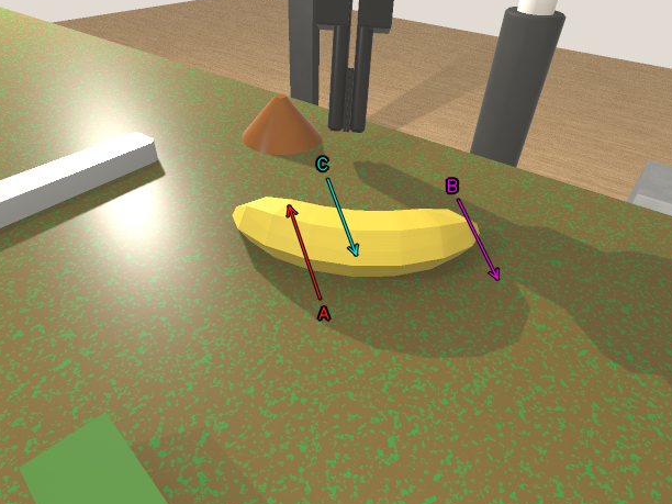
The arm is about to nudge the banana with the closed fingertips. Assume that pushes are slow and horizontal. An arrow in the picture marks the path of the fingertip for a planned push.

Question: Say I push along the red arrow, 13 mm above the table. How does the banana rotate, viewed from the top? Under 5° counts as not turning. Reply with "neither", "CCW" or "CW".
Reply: CW
